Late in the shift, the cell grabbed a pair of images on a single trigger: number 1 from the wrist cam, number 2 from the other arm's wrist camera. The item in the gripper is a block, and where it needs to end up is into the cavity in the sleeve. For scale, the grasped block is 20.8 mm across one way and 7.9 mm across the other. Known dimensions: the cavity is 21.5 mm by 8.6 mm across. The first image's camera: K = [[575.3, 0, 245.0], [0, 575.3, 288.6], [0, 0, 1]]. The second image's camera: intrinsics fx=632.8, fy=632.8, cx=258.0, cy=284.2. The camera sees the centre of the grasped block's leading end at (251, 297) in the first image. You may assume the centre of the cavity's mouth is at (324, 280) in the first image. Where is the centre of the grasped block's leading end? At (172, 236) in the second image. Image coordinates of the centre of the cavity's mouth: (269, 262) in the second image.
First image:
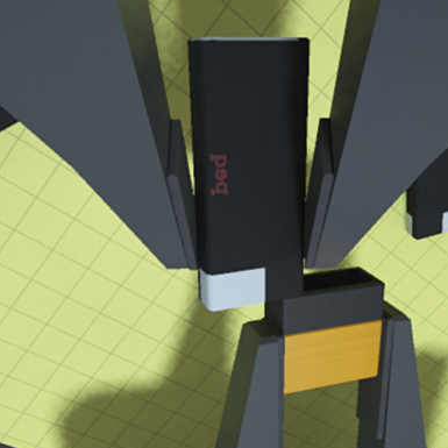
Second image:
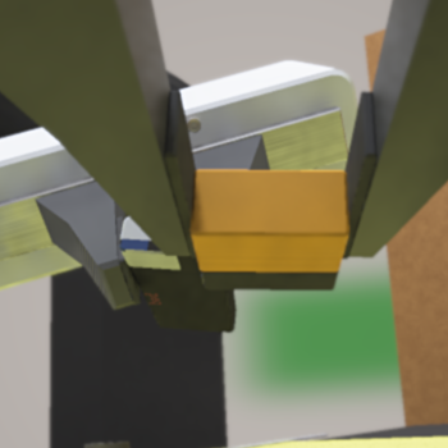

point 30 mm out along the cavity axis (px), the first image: (330, 144)
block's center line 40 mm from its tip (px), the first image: (249, 91)
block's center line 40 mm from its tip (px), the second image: (194, 305)
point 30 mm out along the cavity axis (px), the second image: (268, 313)
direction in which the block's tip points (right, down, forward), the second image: [-0.01, -0.38, -0.93]
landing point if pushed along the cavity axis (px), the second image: (171, 233)
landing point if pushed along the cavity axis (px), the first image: (251, 302)
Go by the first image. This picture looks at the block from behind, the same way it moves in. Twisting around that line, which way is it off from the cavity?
Counterclockwise.
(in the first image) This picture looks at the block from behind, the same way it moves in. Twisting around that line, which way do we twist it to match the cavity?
Clockwise.
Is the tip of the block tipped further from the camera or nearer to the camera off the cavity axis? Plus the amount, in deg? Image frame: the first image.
0°
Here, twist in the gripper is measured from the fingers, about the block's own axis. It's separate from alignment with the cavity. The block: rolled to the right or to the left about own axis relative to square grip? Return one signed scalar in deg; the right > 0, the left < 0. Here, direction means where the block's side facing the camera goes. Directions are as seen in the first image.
23
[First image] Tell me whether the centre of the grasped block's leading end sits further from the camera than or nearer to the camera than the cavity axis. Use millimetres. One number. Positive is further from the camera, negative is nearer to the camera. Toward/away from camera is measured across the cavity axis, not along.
-13
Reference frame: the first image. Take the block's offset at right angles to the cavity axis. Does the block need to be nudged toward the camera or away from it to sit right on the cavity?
Away from it
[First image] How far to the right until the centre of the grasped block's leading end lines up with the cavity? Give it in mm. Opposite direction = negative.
16
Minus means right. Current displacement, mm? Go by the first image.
16 mm
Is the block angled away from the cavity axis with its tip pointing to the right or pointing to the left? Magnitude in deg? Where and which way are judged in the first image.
0°
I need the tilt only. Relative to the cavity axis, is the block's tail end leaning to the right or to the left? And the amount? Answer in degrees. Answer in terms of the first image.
0°
